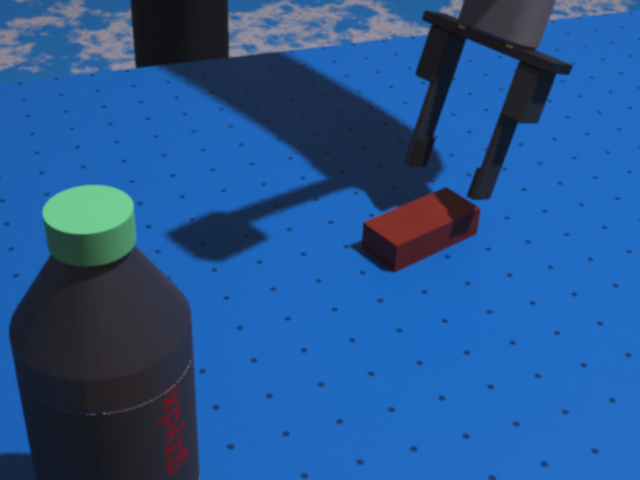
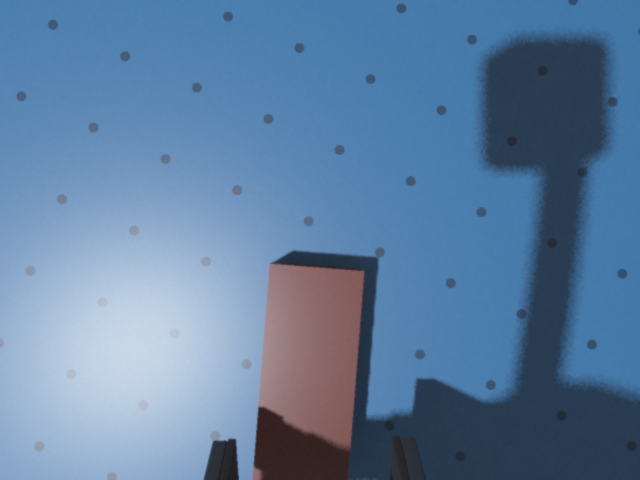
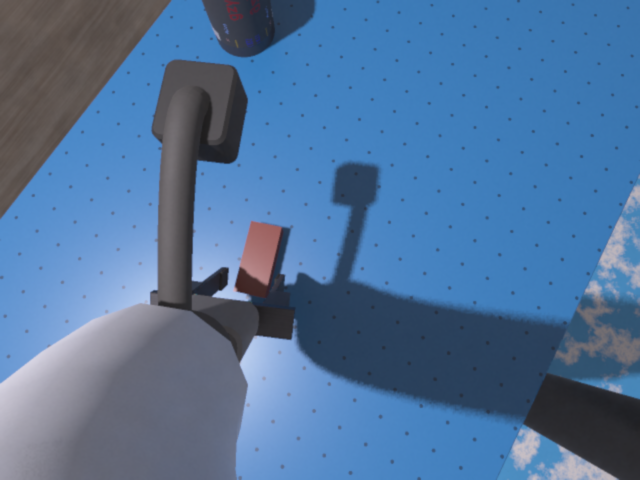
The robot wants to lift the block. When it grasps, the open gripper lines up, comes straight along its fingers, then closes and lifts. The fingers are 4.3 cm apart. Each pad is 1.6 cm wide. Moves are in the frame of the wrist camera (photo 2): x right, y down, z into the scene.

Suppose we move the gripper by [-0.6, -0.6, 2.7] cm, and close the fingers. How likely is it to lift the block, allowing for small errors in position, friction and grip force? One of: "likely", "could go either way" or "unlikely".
likely

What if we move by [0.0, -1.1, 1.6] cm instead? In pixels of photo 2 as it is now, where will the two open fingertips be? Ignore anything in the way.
[245, 403] and [383, 401]

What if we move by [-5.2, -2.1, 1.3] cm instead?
[73, 375] and [214, 372]
